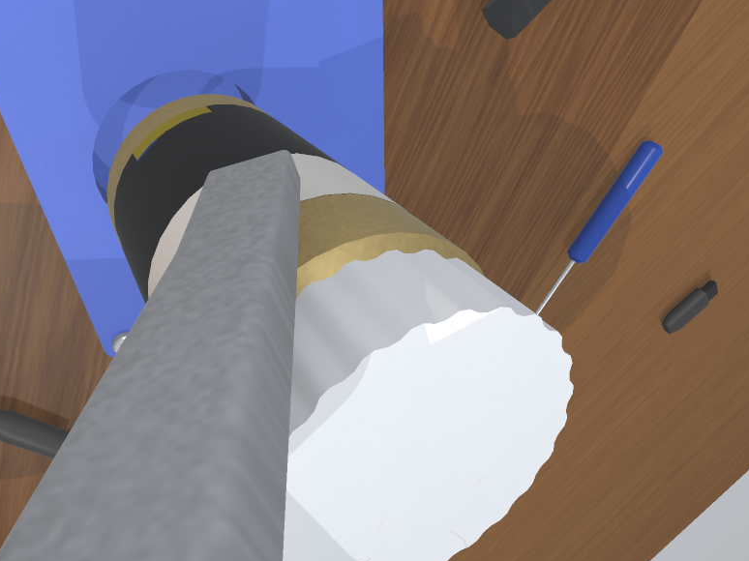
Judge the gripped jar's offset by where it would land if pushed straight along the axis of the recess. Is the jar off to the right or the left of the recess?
It's off to the left.
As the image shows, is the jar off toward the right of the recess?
No
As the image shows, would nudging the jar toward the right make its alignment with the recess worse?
No
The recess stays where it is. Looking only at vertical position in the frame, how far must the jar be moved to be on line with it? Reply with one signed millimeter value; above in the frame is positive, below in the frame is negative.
-4.1 mm
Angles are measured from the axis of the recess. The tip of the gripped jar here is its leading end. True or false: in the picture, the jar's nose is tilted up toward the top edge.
False
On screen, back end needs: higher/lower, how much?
Lower, 7°
